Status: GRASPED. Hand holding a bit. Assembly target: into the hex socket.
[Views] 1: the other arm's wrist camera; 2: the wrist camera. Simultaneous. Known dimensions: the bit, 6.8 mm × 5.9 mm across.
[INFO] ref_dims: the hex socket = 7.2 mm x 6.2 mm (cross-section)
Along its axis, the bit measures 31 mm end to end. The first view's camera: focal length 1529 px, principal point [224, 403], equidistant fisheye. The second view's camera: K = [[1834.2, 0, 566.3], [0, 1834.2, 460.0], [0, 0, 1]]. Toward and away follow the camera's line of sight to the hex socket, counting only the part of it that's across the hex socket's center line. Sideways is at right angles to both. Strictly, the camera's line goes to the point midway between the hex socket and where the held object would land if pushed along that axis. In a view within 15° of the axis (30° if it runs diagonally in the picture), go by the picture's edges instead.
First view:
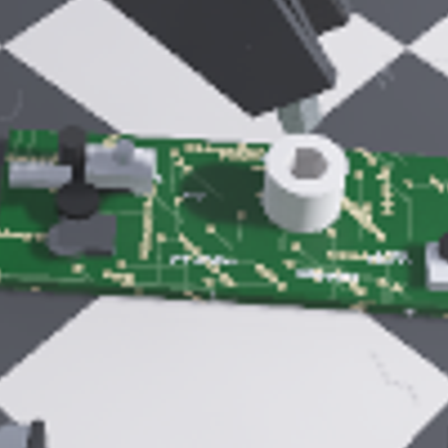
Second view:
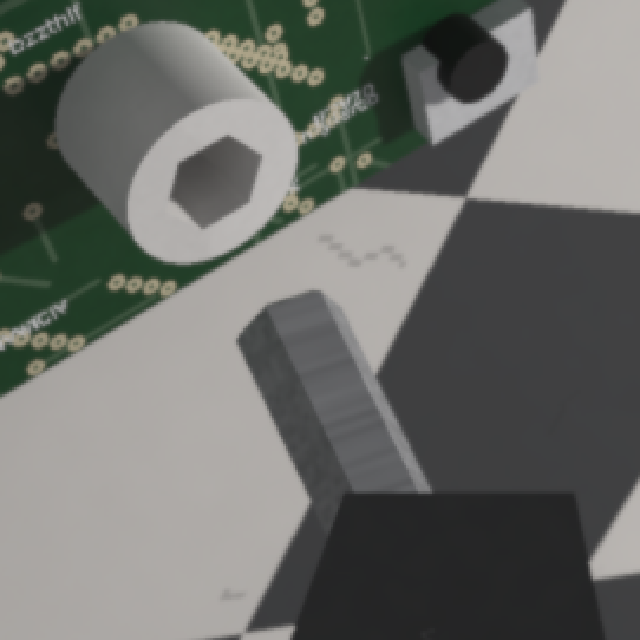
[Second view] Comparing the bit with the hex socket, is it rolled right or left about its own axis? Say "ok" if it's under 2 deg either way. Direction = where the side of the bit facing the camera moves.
right
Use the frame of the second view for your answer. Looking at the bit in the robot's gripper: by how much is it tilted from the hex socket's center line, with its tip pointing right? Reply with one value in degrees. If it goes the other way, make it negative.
15
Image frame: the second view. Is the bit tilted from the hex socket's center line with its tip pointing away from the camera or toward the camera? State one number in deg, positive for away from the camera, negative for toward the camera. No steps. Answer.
-12
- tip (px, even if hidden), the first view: [299, 117]
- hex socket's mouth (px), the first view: [307, 163]
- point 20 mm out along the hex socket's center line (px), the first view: [320, 72]
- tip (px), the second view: [286, 317]
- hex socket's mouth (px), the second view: [214, 183]
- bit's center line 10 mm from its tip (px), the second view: [354, 459]
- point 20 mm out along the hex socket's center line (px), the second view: [394, 376]
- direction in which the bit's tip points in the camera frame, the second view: [-0.44, -0.85, 0.29]
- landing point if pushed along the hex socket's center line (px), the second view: [189, 211]
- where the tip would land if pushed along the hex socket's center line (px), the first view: [292, 168]
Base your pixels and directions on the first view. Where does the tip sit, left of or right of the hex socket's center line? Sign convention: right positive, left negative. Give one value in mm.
-2.0
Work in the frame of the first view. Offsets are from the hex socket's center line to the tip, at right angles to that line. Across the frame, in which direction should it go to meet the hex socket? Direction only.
right
